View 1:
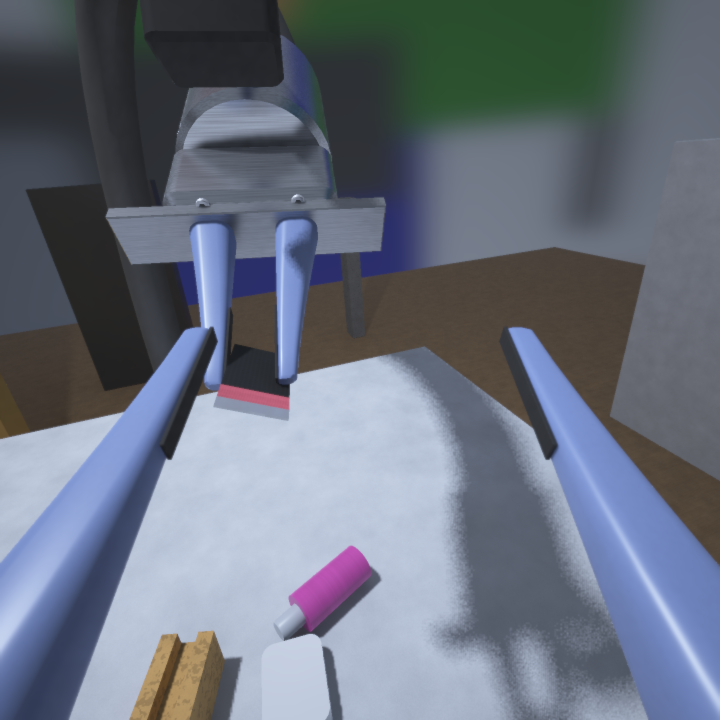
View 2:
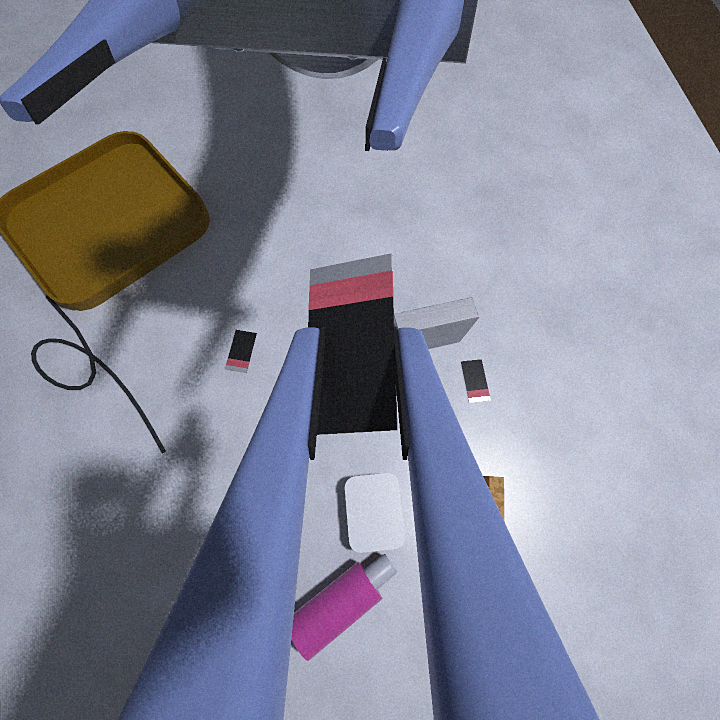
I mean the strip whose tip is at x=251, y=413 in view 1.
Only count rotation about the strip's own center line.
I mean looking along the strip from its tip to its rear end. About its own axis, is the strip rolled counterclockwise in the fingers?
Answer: no
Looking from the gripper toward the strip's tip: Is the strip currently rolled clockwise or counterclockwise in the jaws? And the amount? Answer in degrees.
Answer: 19° counterclockwise
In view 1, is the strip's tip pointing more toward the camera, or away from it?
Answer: toward
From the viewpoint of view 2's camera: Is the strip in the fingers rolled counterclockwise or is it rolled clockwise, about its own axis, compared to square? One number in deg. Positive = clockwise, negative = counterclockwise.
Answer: -19
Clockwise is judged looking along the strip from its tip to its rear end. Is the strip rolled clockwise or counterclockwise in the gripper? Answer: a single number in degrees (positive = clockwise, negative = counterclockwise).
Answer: 19
